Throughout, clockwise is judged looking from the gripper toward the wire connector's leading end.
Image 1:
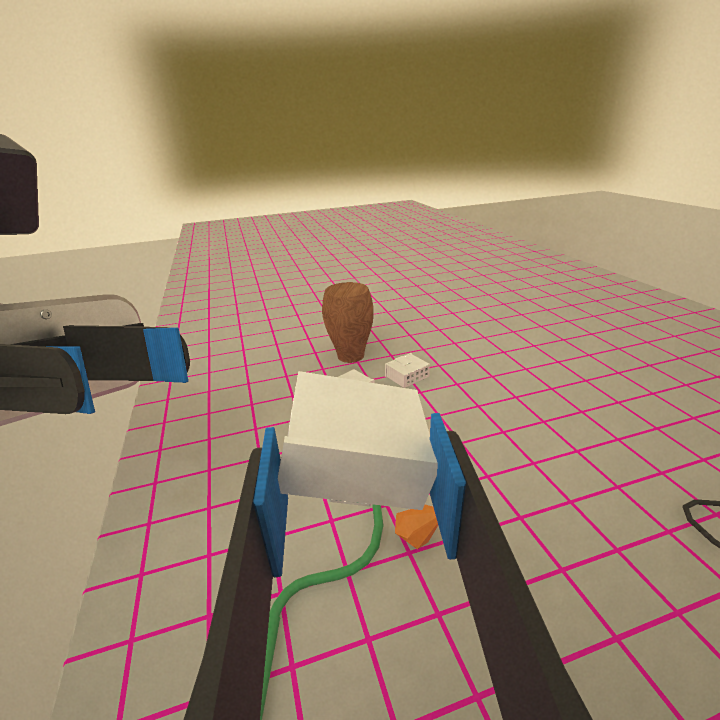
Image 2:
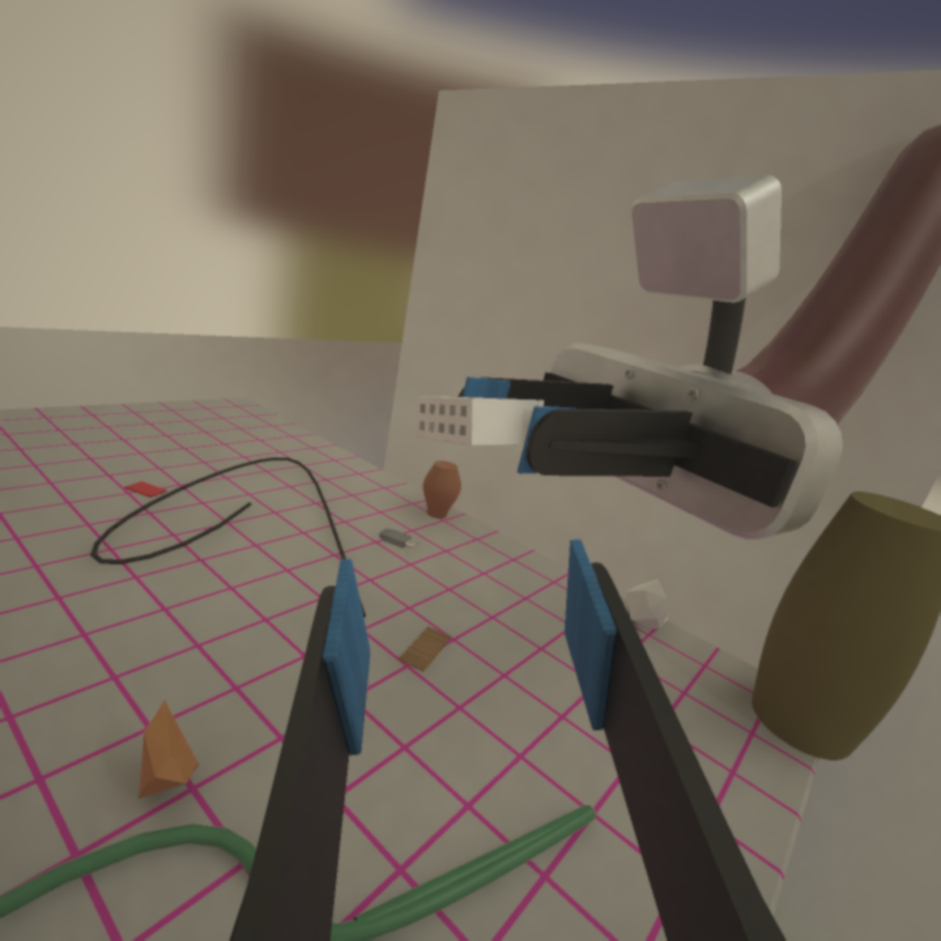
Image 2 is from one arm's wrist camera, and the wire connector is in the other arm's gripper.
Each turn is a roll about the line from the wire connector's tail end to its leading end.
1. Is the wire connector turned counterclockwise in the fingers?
no

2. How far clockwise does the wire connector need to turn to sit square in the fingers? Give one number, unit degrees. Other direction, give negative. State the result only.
-15

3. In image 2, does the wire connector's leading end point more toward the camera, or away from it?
toward
